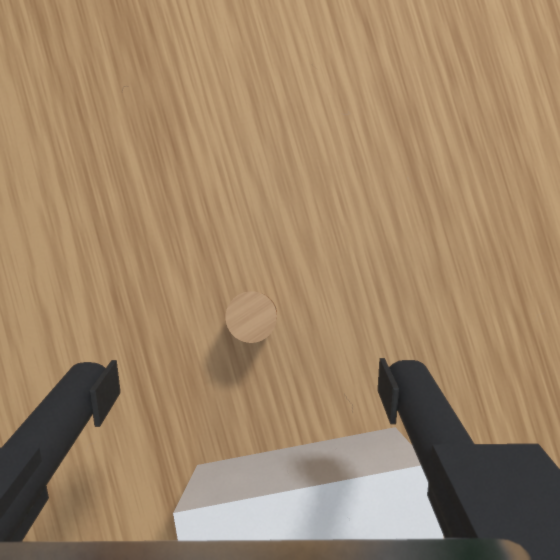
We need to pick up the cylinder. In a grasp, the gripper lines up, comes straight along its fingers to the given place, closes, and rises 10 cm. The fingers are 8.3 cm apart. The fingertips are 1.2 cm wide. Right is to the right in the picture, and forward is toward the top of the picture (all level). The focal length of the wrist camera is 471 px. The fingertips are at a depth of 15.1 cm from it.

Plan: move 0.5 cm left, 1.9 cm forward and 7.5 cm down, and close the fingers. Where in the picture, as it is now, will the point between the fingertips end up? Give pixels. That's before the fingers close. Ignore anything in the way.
(248, 310)

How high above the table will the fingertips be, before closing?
1.6 cm

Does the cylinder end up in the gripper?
Yes

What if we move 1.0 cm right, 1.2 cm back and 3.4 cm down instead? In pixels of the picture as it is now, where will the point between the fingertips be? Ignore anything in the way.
(280, 391)

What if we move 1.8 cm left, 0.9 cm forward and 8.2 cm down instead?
(224, 331)
